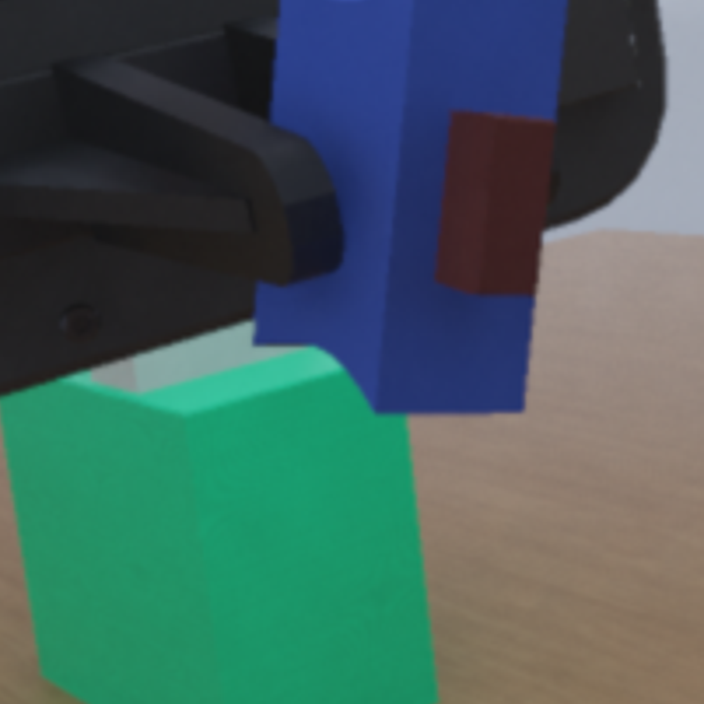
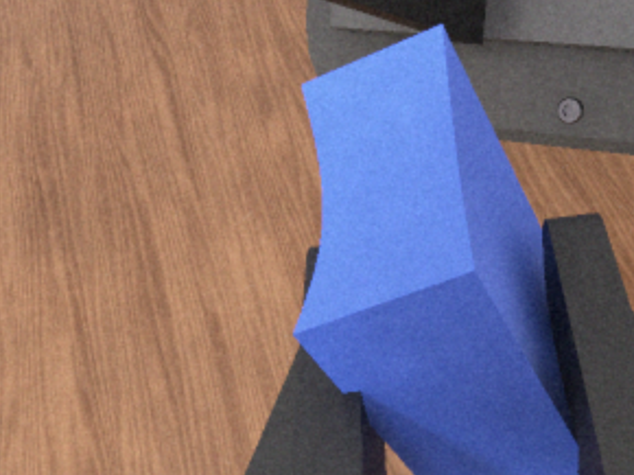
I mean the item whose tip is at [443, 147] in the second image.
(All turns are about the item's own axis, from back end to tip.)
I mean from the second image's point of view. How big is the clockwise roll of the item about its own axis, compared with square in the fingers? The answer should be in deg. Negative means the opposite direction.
-18

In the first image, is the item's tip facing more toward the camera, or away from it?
toward

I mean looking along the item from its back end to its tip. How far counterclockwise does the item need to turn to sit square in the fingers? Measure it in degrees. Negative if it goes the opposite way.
-18

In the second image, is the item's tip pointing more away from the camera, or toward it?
away
